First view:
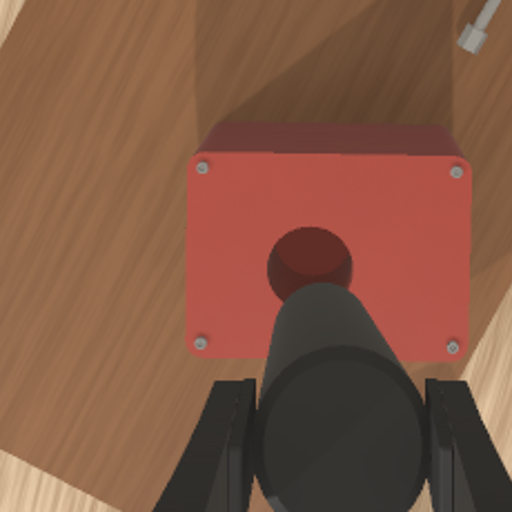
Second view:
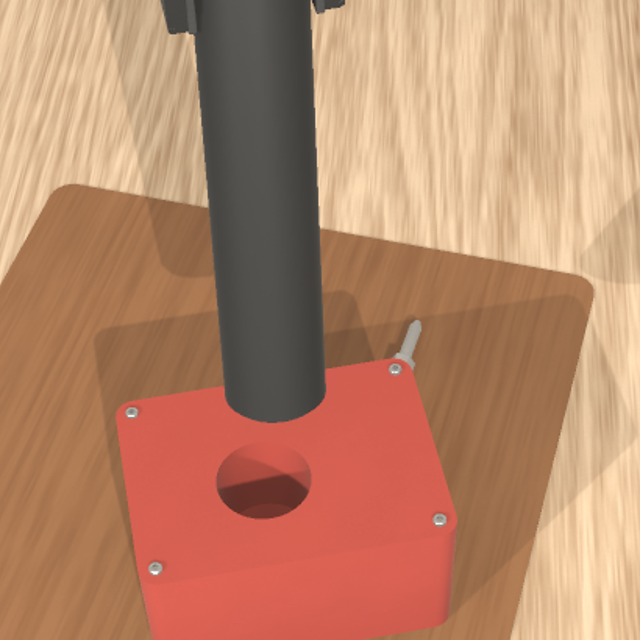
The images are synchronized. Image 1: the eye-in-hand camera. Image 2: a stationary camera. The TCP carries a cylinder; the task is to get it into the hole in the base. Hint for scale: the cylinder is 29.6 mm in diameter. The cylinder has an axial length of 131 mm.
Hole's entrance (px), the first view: [310, 269]
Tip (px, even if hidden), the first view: [322, 333]
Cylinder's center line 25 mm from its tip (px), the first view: [324, 346]
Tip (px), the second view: [275, 397]
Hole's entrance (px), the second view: [263, 479]
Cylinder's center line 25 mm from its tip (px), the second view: [271, 324]
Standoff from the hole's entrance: 44 mm
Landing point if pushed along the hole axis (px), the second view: [281, 485]
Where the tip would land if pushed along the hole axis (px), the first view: [324, 279]

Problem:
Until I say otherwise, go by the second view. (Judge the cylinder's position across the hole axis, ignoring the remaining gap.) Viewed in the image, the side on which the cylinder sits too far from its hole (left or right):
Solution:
Right

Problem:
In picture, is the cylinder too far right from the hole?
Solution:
Yes

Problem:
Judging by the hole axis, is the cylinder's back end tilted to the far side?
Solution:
Yes

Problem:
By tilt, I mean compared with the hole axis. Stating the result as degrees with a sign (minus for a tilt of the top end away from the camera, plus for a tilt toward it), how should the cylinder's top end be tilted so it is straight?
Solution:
+17°

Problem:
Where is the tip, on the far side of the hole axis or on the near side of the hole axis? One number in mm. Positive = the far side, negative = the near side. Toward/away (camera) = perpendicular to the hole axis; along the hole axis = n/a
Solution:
-3

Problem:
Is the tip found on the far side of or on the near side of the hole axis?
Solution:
Near side

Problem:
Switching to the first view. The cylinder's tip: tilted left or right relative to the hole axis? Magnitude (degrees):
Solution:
Left, 1°
